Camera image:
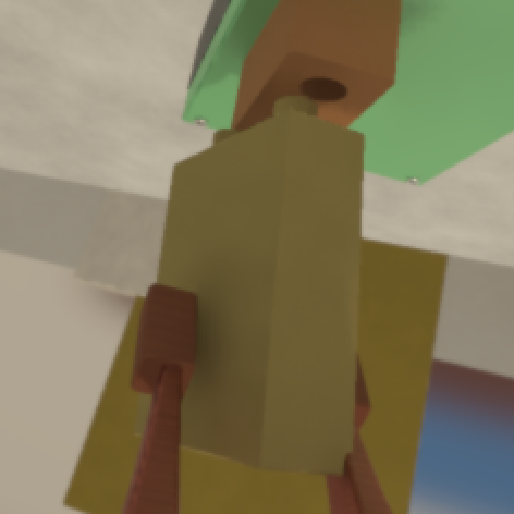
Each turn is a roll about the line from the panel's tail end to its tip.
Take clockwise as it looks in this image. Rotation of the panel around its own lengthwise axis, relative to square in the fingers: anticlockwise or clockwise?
Clockwise
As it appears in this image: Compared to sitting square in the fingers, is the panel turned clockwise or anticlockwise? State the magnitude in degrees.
17° clockwise
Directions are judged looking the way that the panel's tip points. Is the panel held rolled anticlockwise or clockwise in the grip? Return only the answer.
Clockwise
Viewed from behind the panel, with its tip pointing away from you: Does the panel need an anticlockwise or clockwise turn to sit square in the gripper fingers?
Anticlockwise
